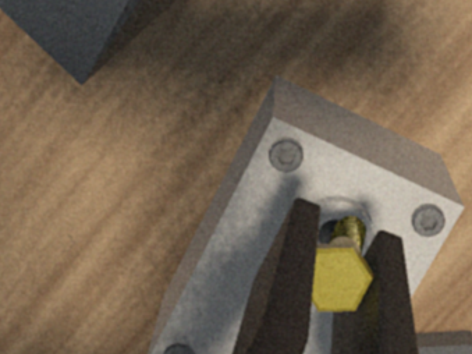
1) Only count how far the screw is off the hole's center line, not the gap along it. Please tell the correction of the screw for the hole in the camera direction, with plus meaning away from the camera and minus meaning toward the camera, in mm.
+5 mm
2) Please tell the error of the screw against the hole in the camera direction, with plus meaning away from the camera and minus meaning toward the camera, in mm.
-5 mm
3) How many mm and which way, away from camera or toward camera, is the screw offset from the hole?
5 mm toward the camera.
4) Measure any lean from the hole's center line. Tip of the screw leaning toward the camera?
No
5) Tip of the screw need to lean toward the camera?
Yes
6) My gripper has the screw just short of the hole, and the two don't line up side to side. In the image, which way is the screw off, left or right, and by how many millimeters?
Right, 3 mm
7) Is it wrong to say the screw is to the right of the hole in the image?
No
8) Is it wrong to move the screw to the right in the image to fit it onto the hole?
Yes
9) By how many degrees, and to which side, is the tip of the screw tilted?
5.3° to the right
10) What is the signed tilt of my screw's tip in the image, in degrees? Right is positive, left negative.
5.3°
